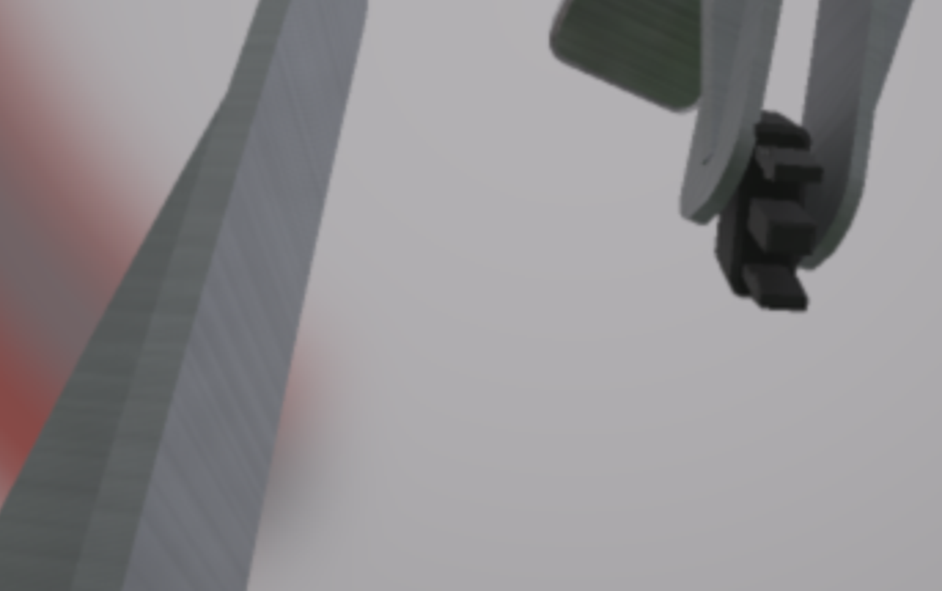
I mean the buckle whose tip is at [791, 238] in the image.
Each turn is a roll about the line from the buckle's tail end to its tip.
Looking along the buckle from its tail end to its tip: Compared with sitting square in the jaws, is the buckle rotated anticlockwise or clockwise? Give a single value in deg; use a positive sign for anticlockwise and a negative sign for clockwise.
-20

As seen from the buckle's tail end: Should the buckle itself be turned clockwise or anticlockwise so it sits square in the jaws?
anticlockwise

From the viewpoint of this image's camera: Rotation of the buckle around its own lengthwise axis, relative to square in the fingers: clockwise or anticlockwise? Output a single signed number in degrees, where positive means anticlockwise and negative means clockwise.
20

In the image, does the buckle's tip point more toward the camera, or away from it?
toward
